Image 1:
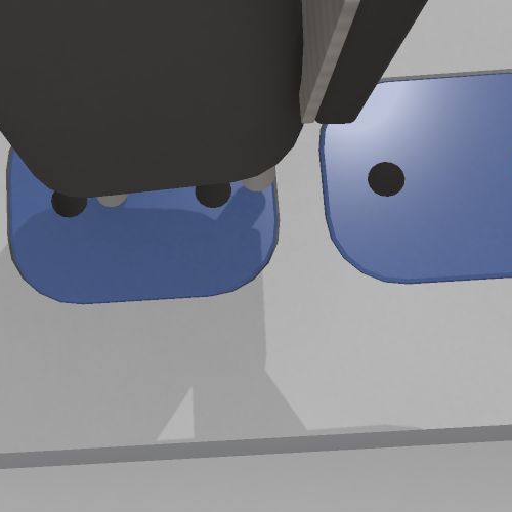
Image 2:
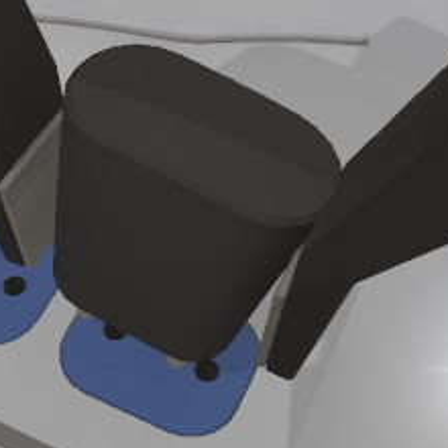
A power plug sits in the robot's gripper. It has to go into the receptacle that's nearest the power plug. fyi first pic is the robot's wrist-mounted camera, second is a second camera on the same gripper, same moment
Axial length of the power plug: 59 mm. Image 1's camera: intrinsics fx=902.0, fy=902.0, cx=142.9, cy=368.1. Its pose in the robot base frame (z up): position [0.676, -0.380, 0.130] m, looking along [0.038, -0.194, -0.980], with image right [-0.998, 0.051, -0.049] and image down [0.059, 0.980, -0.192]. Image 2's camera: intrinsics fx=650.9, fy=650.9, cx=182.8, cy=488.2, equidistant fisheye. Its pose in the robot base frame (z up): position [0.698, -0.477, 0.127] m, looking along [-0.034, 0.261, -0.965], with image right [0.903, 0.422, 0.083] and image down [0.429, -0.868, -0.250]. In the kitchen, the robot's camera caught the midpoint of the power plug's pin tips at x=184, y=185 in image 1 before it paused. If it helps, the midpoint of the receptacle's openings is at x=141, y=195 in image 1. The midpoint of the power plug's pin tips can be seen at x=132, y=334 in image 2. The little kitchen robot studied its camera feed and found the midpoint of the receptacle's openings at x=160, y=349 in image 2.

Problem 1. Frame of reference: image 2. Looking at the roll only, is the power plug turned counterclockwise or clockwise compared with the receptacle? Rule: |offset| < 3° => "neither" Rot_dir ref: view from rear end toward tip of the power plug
neither

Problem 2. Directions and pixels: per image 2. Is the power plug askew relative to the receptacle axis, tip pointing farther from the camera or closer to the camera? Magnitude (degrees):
5° farther

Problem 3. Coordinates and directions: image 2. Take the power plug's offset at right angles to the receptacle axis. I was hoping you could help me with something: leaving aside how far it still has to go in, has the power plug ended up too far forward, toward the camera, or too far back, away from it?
back

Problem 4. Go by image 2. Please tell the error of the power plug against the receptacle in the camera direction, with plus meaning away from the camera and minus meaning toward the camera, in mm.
+2 mm

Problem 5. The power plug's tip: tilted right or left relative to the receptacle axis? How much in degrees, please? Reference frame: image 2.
7° left

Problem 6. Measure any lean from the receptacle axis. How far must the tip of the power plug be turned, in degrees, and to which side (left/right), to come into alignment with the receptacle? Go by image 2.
7 degrees, right
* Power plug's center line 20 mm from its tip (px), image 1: x=156, y=110
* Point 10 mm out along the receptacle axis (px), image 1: x=136, y=164
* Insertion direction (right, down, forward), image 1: [0.05, 0.19, 0.98]
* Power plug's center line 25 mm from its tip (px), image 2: x=154, y=270
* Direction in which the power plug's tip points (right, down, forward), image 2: [-0.20, 0.16, 0.97]
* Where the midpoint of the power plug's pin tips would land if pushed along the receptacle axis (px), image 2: x=132, y=338
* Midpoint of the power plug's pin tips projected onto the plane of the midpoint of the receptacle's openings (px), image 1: x=184, y=190
